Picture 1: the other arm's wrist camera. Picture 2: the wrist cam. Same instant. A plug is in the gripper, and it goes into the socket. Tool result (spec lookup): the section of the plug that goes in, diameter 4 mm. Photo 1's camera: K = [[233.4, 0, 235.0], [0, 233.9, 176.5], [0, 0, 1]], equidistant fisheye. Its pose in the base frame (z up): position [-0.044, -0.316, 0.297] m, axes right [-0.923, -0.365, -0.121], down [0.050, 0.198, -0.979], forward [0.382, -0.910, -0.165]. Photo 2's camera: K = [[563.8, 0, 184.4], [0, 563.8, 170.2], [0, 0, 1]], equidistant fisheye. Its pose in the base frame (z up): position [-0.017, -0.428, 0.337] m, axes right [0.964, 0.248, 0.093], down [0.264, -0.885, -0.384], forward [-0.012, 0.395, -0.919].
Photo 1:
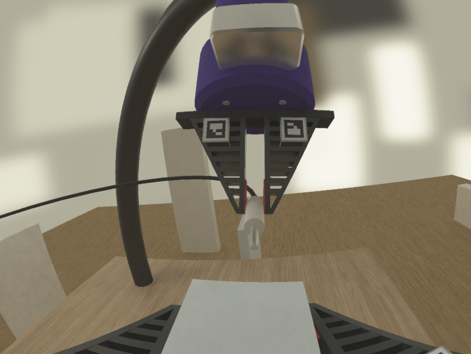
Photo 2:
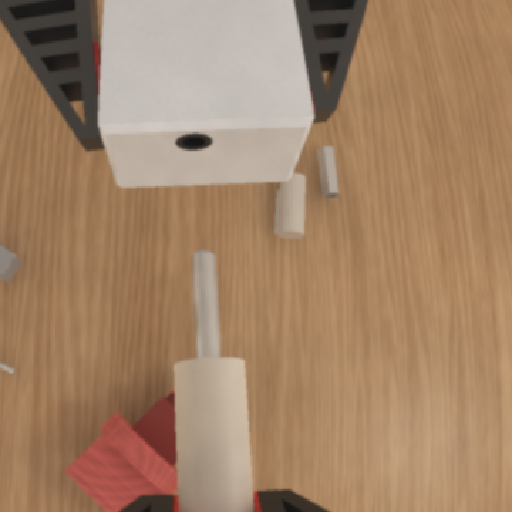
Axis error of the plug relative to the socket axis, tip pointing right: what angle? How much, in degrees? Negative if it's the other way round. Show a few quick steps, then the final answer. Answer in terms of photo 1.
Tip at (253, 247)
50 mm back along its center line: (254, 202)
If it were straight, that would be at (254, 209)
The difference has a component of 0.3 px left
At about 1.56 px/mm, that's 0.3 / 1.56 = 0.2 mm
Its rear end leans asin(0.2 / 50) = 0° that way
Answer: 0

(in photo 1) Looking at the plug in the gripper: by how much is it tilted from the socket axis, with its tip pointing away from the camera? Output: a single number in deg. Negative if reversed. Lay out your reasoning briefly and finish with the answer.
Tip at (253, 247)
50 mm back along its center line: (254, 202)
If it were straight, that would be at (254, 209)
The difference has a component of 6.7 px toward the camera
At about 1.48 px/mm, that's 6.7 / 1.48 = 4.5 mm
Its rear end leans asin(4.5 / 50) = 5° that way, so its tip points away from the camera
Answer: 5

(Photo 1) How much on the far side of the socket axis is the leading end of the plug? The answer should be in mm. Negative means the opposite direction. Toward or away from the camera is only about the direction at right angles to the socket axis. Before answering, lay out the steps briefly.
Photo 1: tip at (253, 247), socket at (253, 292)
Photo 2: tip at (203, 253), socket at (194, 142)
Let g be the gap along the axis, d the offset away from photo 1's camera, and s the offset to the right in photo 1
s ≈ -0.5 mm
In photo 1 it looks 20.0 mm out along the axis: 0.64 g - 0.76 d = 20.0
In photo 2 it looks 17.9 mm out along the axis: 0.89 g + 0.46 d - 0.01 s = 17.9
Solving: g = 23.5 mm, d = -6.5 mm
Answer: -6.5
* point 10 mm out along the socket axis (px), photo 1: (254, 276)
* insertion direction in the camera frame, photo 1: [-0.09, 0.21, -0.97]
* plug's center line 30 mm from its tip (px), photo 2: (213, 442)
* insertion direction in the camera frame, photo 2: [-0.04, -0.91, 0.41]
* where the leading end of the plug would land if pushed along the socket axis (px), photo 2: (196, 125)
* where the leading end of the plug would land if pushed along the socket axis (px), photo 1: (252, 278)
